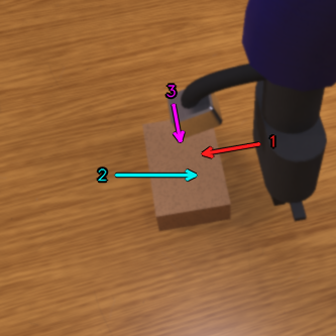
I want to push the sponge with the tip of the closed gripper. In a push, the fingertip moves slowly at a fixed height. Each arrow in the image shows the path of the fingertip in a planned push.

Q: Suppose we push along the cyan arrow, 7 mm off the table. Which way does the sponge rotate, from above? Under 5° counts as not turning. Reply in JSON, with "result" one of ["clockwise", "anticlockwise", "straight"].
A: {"result": "straight"}

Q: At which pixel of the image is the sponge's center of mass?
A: (185, 170)

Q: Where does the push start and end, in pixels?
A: From (116, 175) to (195, 175)
